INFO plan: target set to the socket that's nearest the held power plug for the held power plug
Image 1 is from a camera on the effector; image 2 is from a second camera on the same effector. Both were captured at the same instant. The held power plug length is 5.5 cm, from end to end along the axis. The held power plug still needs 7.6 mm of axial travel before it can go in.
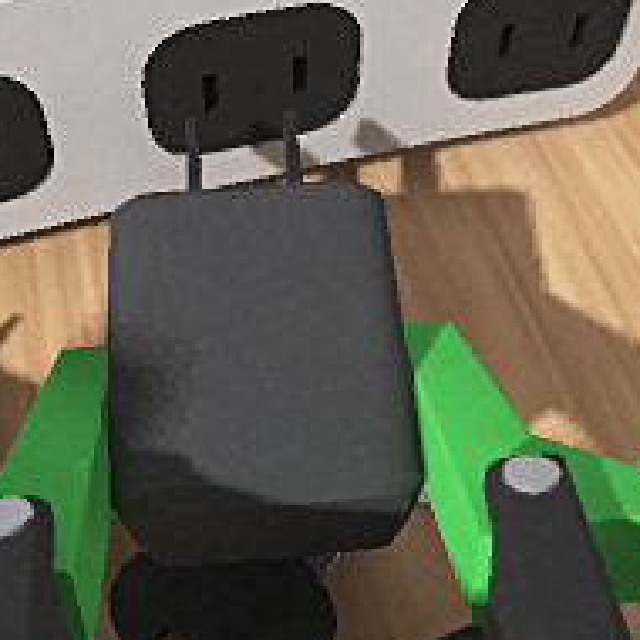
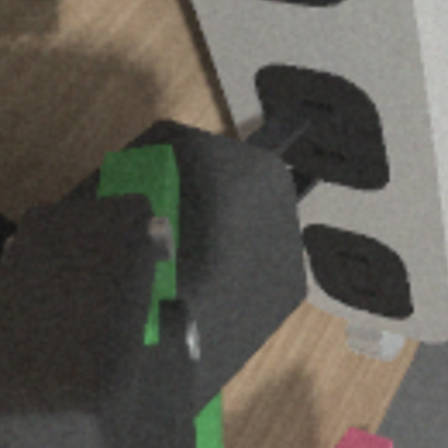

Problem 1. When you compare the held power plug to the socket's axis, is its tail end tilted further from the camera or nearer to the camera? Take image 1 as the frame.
Further
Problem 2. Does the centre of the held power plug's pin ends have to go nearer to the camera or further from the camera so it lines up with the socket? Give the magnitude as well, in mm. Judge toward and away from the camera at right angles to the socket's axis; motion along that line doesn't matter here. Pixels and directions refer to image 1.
1.1 mm further
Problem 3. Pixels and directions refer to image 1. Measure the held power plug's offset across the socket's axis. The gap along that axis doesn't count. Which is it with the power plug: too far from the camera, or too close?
Too close to the camera, 1.1 mm.
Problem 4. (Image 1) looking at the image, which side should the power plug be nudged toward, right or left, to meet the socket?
right
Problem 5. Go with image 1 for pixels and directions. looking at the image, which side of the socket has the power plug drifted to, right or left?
left
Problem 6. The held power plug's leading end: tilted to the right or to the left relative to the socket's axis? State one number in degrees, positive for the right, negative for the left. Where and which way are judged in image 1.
12.7
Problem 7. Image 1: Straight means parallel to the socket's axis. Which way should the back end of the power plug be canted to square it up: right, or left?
It should be canted right.
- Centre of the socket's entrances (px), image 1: [255, 84]
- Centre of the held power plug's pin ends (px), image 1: [241, 124]
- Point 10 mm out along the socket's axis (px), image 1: [275, 132]
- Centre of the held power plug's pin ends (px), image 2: [301, 145]
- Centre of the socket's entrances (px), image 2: [322, 131]
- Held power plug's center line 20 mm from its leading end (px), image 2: [231, 210]
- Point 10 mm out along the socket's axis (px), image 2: [298, 170]
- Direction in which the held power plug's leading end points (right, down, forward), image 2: [0.62, -0.59, 0.52]
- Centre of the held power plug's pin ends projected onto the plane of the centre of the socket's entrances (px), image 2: [319, 115]
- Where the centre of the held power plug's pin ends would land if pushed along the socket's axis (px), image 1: [227, 88]
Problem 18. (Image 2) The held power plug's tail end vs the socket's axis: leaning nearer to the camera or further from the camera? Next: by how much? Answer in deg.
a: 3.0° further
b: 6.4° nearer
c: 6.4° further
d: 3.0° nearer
b
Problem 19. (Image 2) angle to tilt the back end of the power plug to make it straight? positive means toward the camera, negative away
-6.4°
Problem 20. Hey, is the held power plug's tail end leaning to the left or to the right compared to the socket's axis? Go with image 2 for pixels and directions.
Left
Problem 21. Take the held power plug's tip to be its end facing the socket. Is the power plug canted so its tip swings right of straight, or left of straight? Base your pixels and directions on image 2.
Right
